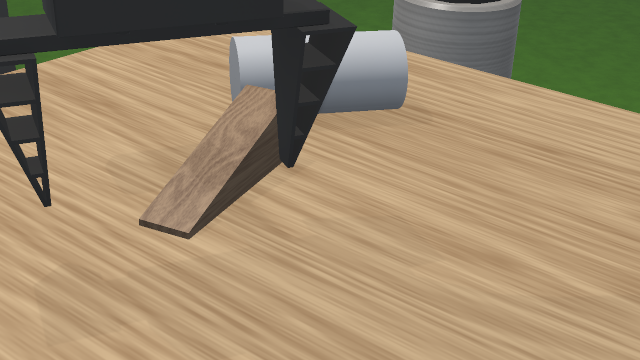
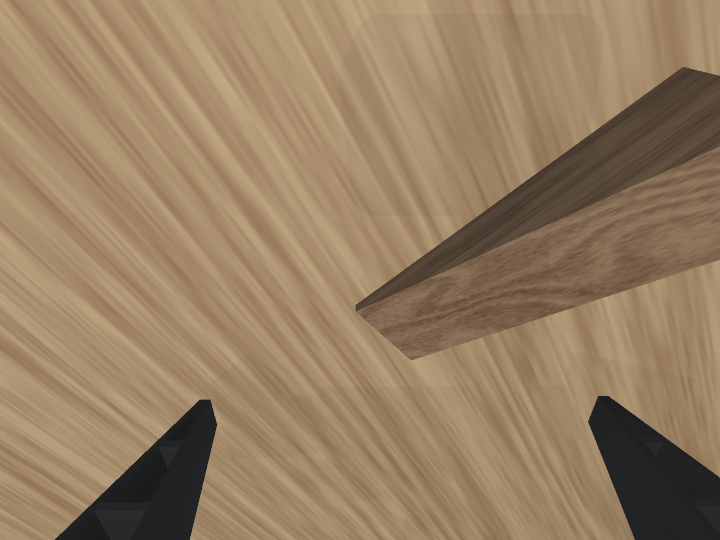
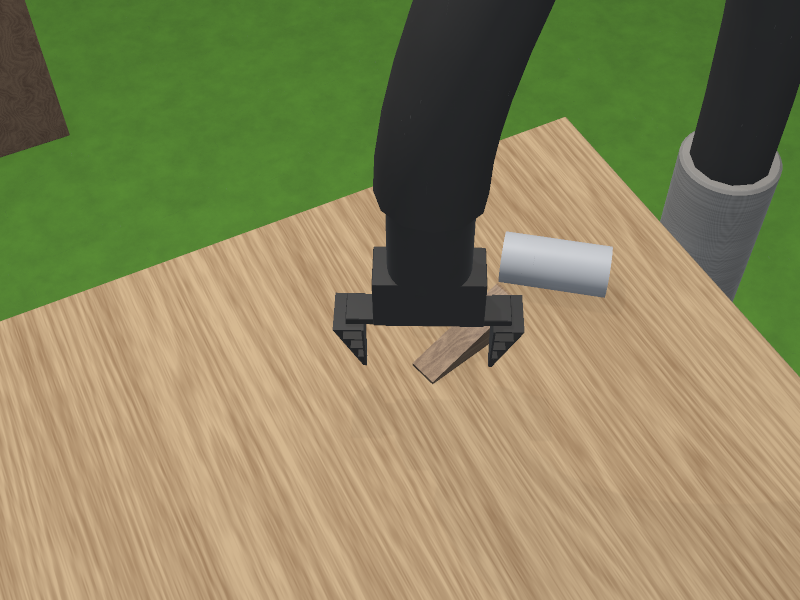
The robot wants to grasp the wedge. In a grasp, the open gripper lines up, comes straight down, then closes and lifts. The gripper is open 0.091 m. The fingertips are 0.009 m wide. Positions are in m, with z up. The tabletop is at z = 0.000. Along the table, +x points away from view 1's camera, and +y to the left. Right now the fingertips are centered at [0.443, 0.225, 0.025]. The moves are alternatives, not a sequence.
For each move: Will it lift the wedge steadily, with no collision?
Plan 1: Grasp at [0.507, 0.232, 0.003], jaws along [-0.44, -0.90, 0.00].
Yes
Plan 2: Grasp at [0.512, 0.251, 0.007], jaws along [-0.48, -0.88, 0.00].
No
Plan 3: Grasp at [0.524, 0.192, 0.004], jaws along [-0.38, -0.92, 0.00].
Yes
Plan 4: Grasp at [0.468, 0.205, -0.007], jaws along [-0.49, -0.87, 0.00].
No
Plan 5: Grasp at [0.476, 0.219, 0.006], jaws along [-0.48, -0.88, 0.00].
Yes
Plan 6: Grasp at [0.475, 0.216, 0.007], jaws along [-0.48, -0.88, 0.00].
Yes
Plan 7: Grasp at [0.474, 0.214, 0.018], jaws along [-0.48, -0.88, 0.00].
No
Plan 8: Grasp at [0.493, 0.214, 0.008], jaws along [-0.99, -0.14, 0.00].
No
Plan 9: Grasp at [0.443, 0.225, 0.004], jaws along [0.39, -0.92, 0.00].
No
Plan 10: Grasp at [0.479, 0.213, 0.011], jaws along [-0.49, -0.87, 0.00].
Yes
